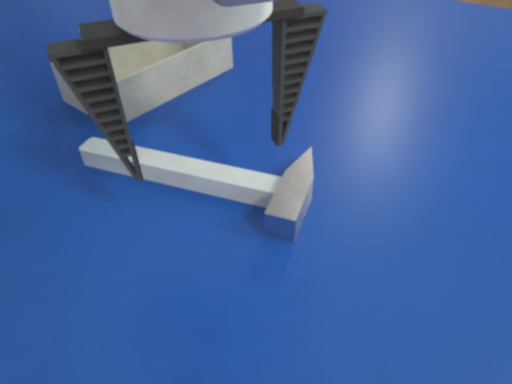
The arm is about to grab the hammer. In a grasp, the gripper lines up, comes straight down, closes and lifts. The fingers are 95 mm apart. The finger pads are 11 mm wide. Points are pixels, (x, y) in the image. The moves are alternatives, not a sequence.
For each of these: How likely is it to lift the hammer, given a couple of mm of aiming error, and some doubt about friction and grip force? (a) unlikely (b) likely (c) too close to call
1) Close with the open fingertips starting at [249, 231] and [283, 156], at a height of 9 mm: b
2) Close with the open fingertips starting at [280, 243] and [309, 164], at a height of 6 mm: a
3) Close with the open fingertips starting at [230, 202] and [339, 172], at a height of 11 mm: b
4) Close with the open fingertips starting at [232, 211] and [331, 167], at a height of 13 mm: c
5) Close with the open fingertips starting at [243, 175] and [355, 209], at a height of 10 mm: a
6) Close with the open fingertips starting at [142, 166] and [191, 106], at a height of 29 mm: a
